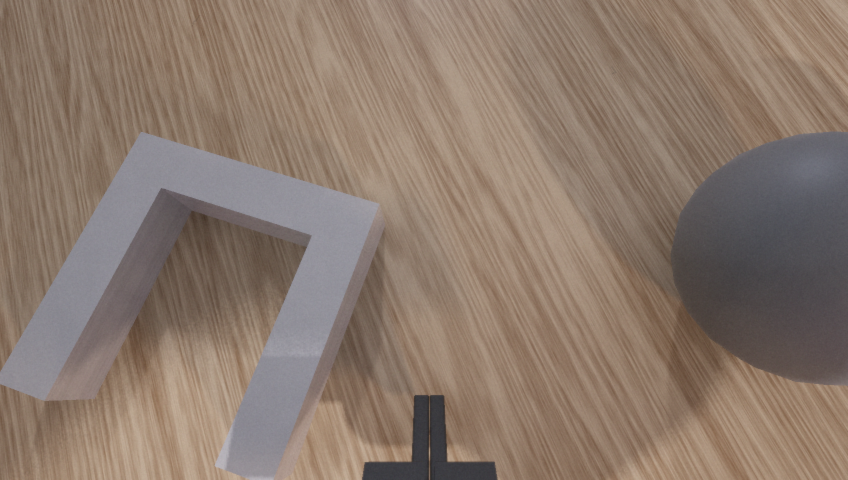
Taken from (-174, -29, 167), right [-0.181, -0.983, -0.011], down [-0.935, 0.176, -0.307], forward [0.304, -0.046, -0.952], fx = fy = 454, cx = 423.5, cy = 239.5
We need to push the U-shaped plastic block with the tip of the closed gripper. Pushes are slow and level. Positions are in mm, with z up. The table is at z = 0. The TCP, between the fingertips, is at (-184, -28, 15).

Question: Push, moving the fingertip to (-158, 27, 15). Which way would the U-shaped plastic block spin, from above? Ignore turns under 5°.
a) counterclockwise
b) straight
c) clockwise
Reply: c

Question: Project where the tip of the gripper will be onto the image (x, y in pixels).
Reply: (248, 365)

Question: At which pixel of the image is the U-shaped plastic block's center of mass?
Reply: (224, 270)

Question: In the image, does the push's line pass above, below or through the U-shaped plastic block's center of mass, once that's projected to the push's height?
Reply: Below it
